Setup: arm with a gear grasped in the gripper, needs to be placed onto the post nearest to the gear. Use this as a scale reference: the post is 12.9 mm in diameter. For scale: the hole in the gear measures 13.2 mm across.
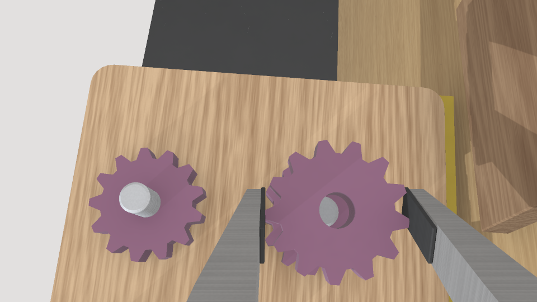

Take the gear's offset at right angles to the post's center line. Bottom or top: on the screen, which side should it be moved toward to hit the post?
top
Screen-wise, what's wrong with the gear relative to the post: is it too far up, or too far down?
It's too far down on the screen.
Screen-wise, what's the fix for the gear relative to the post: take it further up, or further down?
Take it further up on the screen.
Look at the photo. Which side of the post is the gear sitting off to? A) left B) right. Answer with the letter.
B
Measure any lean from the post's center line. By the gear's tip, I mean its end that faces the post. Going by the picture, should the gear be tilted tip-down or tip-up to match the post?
tip-down
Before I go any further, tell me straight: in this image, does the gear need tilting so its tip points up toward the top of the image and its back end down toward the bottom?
No
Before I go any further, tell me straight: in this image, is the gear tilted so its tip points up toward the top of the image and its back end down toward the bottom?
Yes
